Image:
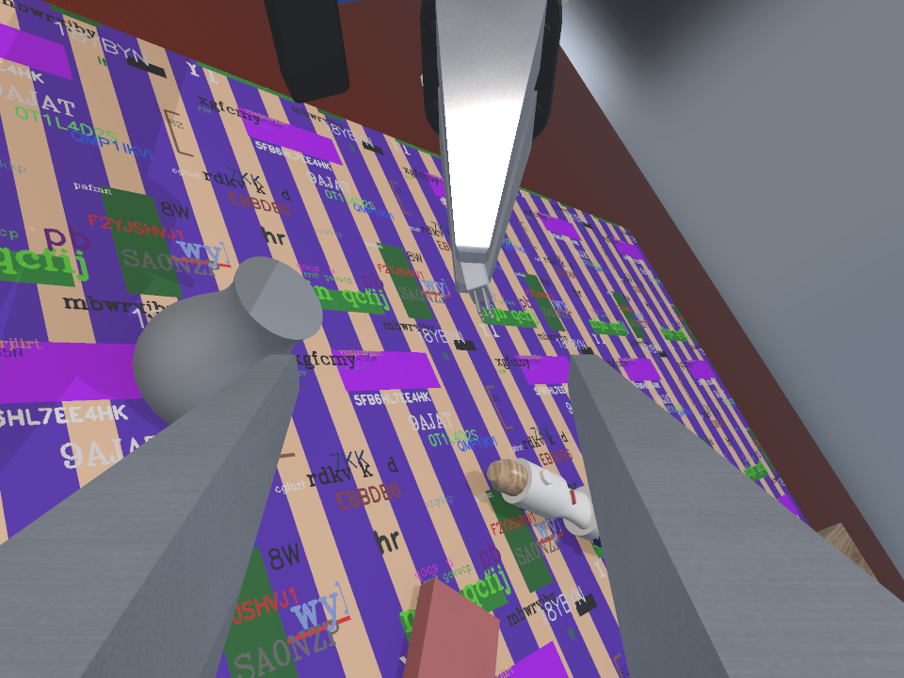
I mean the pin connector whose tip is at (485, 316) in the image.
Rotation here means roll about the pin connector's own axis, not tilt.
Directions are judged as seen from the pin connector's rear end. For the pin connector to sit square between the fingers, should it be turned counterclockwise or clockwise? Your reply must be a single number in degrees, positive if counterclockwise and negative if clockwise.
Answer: 16.2
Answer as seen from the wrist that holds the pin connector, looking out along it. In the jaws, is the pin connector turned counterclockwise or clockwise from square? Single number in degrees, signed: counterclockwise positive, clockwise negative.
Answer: -16.2
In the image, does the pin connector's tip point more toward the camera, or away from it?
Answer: toward
